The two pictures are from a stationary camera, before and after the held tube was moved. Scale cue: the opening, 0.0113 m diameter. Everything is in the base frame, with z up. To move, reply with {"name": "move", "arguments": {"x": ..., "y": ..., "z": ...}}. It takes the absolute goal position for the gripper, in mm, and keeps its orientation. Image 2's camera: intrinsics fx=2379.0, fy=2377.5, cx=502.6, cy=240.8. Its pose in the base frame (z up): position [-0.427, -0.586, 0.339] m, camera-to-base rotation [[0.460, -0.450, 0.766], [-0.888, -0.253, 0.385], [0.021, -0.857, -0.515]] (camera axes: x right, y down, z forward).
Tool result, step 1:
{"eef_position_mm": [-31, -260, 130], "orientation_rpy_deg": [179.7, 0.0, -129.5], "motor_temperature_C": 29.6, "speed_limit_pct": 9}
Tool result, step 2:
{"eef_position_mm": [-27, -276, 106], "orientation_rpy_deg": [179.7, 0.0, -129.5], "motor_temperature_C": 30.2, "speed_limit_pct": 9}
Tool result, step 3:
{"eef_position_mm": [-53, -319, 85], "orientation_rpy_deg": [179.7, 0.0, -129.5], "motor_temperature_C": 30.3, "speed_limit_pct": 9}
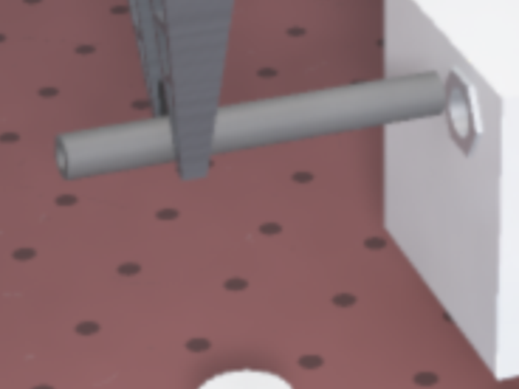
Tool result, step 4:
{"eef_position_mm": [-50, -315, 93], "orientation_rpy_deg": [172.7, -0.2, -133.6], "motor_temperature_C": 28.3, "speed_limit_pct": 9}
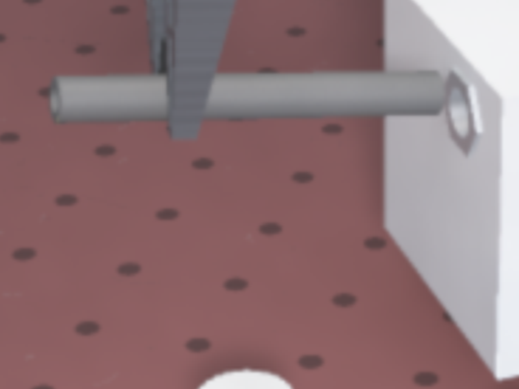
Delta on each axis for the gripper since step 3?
[3, 4, 8]
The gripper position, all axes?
[-50, -315, 93]
